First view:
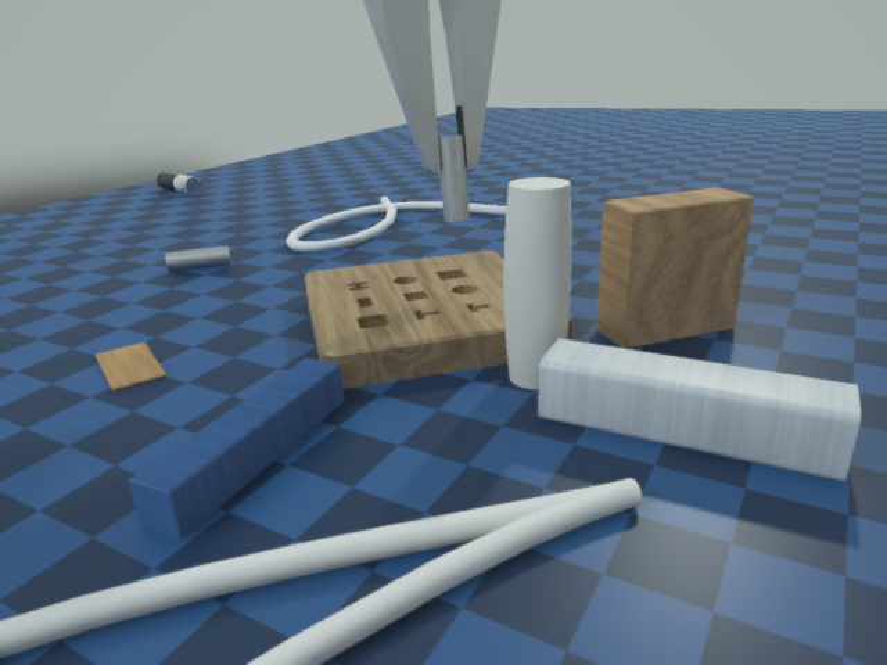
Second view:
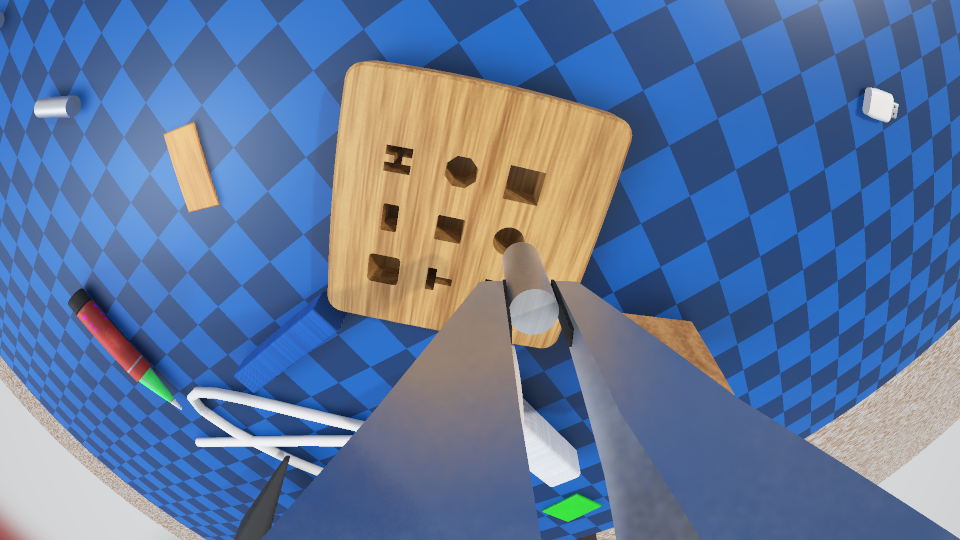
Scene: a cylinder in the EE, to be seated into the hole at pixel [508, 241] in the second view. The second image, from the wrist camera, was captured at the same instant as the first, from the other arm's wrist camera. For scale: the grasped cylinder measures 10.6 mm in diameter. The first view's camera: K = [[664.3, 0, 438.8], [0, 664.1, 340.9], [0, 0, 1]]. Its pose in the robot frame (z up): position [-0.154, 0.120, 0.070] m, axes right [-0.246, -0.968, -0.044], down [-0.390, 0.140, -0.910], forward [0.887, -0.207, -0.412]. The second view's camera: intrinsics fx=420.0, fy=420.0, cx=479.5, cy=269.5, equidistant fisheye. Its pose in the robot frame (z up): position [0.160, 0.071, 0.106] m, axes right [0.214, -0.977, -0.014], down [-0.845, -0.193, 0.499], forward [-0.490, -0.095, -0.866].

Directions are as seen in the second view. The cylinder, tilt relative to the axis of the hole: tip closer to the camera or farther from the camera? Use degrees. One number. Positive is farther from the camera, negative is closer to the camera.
+9
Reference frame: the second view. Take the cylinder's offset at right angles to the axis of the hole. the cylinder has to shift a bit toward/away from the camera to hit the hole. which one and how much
away, 8 mm
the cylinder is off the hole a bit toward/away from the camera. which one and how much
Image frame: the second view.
toward, 8 mm
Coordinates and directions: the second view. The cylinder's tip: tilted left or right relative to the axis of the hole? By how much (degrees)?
2° left
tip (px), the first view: (457, 219)
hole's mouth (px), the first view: (464, 289)
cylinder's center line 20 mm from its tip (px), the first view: (452, 169)
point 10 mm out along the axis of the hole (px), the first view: (463, 266)
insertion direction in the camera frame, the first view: [0.04, 0.91, 0.41]
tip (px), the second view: (521, 260)
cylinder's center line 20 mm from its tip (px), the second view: (528, 288)
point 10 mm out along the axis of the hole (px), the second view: (510, 255)
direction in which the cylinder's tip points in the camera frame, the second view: [0.01, -0.35, 0.94]
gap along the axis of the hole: 28 mm
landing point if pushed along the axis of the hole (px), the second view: (515, 220)
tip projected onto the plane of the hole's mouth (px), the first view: (459, 283)
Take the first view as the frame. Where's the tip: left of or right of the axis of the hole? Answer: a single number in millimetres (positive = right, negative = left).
-2
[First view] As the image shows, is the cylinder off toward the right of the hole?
No
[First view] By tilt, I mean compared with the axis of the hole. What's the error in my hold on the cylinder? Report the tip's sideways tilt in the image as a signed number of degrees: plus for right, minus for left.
4°
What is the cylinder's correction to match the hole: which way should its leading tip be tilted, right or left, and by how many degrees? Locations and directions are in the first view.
Left, 4 degrees
